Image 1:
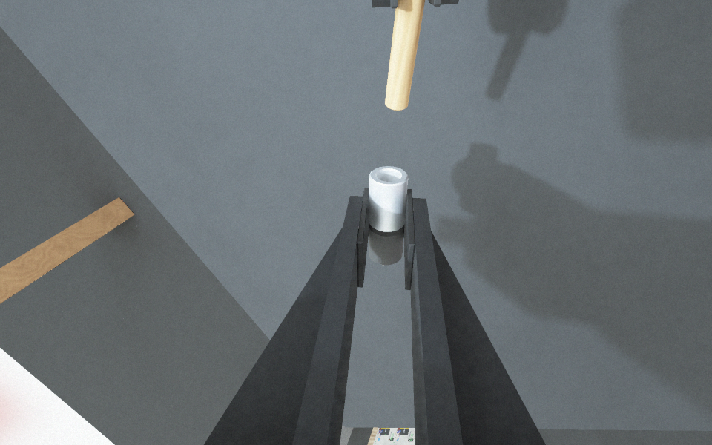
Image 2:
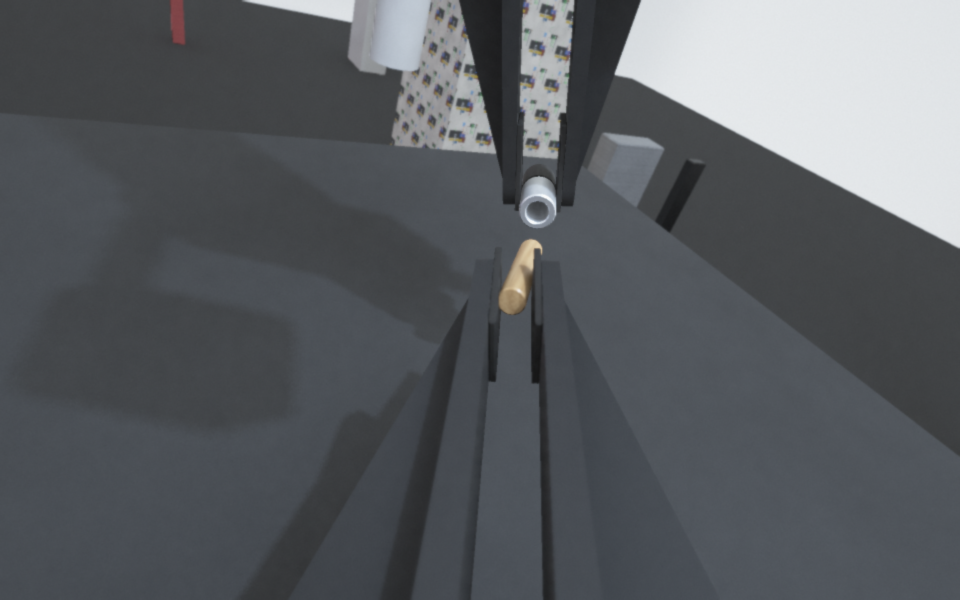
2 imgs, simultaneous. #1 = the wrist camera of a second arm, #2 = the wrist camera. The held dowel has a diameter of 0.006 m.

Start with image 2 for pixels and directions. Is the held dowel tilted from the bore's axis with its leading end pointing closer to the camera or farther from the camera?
Farther
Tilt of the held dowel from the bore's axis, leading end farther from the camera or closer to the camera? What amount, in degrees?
11 degrees farther
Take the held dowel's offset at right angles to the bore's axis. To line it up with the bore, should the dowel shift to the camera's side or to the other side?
the camera's side
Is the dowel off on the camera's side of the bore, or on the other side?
the other side
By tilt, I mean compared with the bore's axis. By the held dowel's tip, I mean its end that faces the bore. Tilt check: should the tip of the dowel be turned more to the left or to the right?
left
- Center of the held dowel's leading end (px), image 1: (396, 104)
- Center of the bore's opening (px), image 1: (388, 174)
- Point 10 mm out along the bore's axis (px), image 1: (390, 142)
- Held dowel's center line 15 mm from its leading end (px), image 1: (404, 46)
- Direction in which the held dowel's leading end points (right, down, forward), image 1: [-0.05, 0.67, 0.74]
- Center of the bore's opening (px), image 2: (537, 212)
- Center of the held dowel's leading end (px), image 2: (531, 250)
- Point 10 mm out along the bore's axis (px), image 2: (536, 225)
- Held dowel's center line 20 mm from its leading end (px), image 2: (522, 272)
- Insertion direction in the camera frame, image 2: [0.11, -0.52, 0.85]
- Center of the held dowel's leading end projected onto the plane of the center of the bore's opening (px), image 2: (532, 222)
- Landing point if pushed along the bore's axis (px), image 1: (393, 169)
